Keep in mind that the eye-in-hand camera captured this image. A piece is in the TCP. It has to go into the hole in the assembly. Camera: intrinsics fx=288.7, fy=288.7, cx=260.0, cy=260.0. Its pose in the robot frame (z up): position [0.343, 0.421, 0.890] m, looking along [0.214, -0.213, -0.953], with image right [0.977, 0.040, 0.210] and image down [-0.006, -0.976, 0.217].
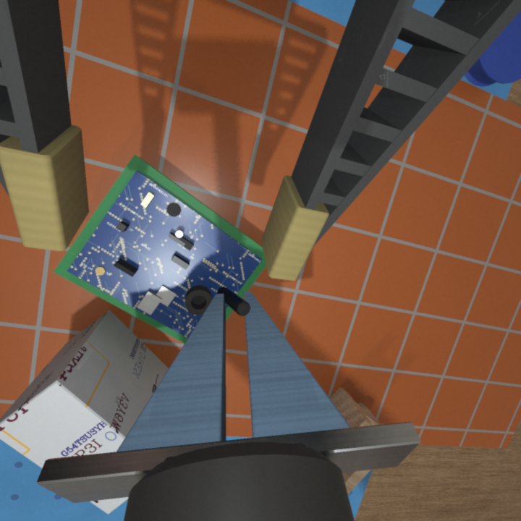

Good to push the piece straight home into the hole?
No. Swing the piece's back end 11 degrees left and 5 degrees farther from the camera, pivoting on its leading end. Shift the piece 13.5 mm left and 4.4 mm farther from the camera. Then slide it straight in.
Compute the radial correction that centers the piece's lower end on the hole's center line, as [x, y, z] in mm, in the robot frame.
[-12.9, -6.2, 0.0]
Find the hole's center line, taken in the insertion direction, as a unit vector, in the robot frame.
[0.00, 0.00, -1.00]
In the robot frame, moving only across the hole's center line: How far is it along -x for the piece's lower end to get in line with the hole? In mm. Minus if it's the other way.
12.9
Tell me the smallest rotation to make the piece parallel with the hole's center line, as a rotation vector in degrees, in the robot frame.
[6, -10, 0]
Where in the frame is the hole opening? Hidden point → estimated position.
[198, 302]
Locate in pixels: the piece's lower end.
[222, 292]
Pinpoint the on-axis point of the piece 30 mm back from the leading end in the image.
[239, 305]
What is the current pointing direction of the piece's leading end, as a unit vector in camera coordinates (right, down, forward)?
[-0.38, -0.10, 0.92]
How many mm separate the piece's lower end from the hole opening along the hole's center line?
1.8 mm
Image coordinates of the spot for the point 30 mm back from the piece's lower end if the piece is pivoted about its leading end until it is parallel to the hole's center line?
[228, 313]
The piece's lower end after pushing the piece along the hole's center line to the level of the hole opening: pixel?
[222, 291]
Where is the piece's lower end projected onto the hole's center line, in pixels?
[198, 303]
